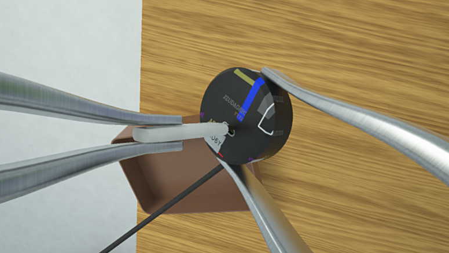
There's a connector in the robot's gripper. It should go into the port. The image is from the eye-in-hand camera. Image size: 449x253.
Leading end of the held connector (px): [228, 127]
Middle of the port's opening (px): [228, 128]
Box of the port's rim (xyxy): [222, 122, 233, 135]
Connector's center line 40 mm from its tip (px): [158, 133]
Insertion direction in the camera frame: [0.69, -0.01, 0.72]
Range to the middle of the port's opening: 13.1 cm
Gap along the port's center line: 1.2 mm
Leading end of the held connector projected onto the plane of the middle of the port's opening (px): [230, 127]
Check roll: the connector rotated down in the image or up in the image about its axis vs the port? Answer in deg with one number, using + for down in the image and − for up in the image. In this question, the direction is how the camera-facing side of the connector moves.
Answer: -31
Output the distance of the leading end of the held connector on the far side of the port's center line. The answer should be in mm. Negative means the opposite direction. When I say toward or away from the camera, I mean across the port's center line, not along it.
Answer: -1.4
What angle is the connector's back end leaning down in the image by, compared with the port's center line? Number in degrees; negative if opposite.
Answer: 2
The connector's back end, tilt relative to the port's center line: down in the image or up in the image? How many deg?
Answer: Down, 2°
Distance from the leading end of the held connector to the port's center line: 1.6 mm
